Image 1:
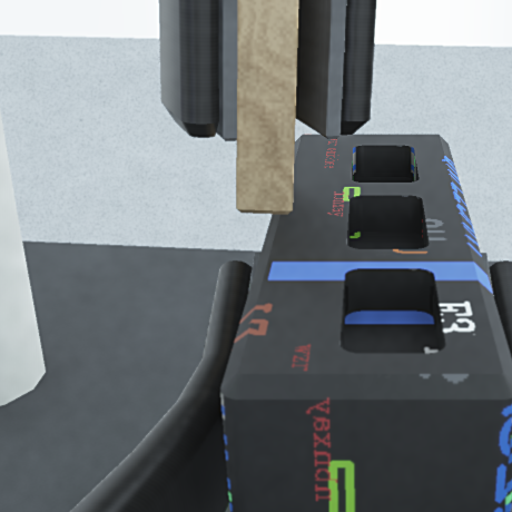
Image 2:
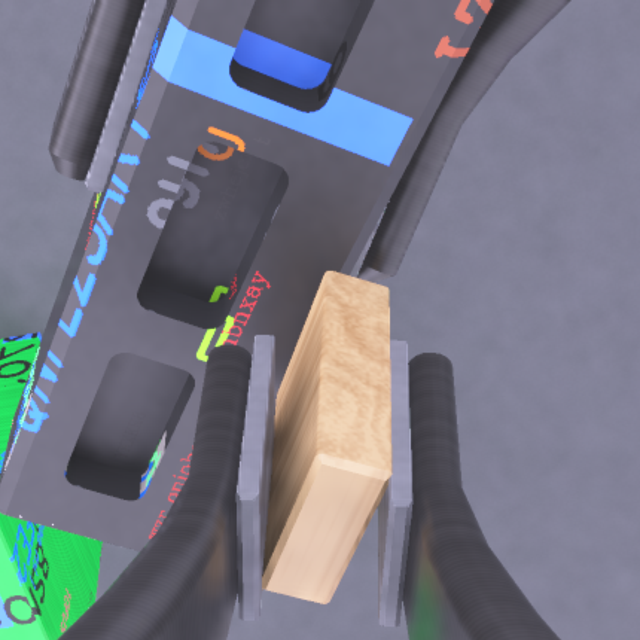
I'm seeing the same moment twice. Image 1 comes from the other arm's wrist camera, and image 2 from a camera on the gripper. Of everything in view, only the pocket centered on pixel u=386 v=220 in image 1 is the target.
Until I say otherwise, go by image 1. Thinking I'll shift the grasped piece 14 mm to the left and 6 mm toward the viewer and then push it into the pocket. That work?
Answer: Not yet. That move goes the wrong way. Tilt the grasped piece's back end 4 deg to the left and 2 deg toward the viewer, pivoting on its tip. Roll it 6 deg clockwise, as seen from its back end. Move the grasped piece 14 mm to the right and 6 mm toward the viewer. Then slide it straight in.
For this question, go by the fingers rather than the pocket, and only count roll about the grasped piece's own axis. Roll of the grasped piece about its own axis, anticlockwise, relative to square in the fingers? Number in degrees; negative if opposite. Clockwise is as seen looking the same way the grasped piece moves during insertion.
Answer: -17
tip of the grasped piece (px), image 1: (264, 195)
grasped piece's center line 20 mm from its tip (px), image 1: (267, 22)
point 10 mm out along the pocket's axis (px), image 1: (387, 134)
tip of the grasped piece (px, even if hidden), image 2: (331, 342)
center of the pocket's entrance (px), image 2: (210, 240)
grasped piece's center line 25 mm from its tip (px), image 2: (323, 521)
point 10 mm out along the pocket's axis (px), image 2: (207, 300)
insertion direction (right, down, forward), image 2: [-0.04, -0.65, 0.76]
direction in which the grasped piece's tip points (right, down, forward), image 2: [0.04, -0.66, 0.75]
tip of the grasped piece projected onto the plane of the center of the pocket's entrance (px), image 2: (330, 335)
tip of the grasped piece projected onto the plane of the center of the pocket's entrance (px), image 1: (265, 205)
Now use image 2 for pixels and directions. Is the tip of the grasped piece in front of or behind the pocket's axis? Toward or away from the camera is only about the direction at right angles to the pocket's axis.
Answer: behind
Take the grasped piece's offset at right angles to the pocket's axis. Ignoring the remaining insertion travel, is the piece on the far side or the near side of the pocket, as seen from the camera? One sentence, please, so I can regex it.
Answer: It is on the far side.
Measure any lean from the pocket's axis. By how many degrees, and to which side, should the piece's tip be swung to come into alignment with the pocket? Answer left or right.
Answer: 4 degrees, left
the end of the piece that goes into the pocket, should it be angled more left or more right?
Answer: left
